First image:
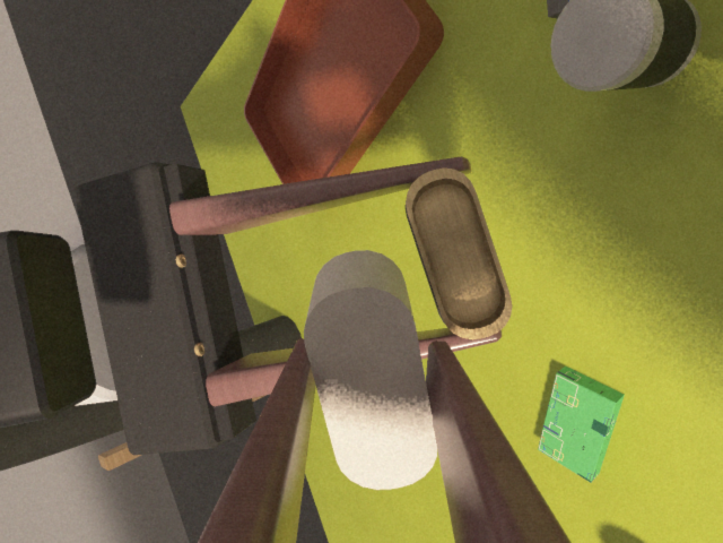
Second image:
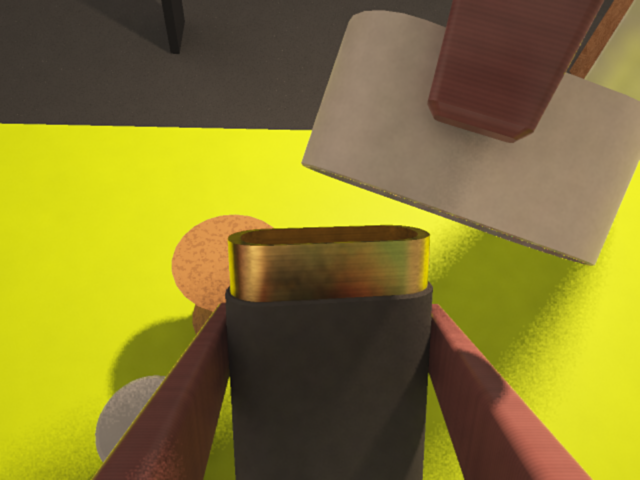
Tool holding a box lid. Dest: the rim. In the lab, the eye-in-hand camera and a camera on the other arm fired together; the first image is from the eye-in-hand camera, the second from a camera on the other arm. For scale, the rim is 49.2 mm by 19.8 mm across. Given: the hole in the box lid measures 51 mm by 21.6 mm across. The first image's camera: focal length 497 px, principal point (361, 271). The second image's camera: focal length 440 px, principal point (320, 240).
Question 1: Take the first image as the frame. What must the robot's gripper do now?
Swing the box lid's back end 9 degrees left and 18 degrees toward the top of the picture, pivoting on its leading end. Roll it 9 degrees counterclockwise, as seen from its back end. Move the box lid 23 mm right and 24 mm toward the top of the picture. Then slide it straight on.
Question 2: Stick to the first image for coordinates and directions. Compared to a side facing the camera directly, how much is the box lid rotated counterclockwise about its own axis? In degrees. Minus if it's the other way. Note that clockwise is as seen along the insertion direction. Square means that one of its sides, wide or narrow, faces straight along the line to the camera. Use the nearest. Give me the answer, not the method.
9
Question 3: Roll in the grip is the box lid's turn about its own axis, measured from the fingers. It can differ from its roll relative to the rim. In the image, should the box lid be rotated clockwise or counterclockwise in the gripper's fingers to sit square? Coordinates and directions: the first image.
clockwise
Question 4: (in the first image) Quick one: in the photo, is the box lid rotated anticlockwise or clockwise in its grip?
It's rotated anticlockwise in its grip.
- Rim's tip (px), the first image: (458, 254)
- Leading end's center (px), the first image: (371, 342)
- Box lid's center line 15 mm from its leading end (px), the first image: (372, 372)
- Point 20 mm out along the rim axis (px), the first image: (460, 254)
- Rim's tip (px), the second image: (330, 234)
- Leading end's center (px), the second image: (441, 214)
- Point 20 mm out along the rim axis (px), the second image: (330, 150)
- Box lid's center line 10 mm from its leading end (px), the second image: (462, 161)
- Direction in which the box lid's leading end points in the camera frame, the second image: [-0.33, 0.94, 0.11]
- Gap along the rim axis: 9 mm
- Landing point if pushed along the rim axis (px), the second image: (439, 264)
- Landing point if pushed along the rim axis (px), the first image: (375, 337)
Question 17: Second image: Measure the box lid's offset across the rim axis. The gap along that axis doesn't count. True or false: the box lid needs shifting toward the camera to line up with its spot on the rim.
False
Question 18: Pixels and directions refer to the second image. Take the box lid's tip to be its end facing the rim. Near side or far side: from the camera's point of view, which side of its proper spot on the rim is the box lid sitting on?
Near side
